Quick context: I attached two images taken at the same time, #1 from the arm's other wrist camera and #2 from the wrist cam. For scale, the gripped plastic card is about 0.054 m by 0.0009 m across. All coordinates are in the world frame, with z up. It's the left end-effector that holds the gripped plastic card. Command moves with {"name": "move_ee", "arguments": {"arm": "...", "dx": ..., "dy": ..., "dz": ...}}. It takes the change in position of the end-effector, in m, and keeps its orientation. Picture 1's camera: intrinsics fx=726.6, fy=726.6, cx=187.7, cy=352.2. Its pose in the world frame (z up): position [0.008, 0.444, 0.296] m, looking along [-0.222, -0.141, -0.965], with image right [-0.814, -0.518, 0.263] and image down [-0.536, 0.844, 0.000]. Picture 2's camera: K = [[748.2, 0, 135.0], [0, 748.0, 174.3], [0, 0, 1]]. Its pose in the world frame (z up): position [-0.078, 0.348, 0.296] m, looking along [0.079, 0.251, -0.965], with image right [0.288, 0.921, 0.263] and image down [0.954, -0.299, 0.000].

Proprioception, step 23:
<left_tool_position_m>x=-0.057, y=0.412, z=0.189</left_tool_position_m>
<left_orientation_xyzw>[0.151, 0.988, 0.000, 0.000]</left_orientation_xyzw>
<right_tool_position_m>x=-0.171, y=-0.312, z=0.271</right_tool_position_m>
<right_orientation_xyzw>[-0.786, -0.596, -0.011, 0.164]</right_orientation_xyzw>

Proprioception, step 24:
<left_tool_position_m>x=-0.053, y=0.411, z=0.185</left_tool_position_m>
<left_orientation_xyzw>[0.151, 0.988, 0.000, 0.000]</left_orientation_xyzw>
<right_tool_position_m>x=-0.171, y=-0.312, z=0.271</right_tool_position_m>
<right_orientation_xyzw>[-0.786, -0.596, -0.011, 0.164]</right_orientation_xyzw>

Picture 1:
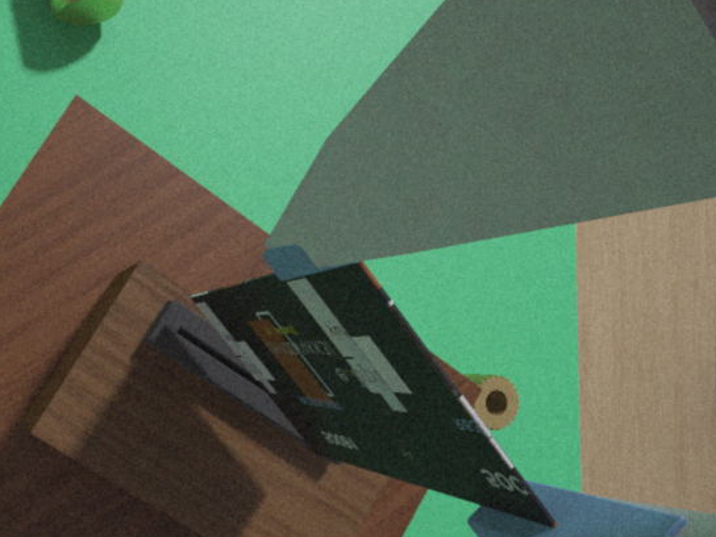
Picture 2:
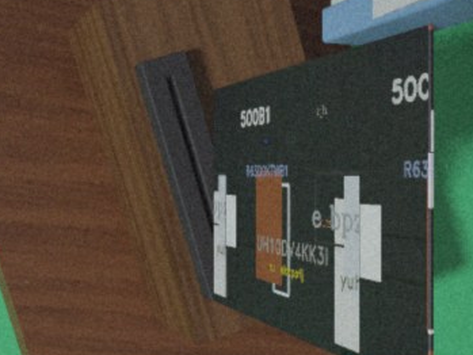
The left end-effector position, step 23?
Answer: x=-0.057, y=0.412, z=0.189
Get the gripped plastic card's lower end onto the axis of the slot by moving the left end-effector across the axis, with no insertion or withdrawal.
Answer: {"name": "move_ee", "arguments": {"arm": "left", "dx": -0.005, "dy": 0.000, "dz": 0.000}}
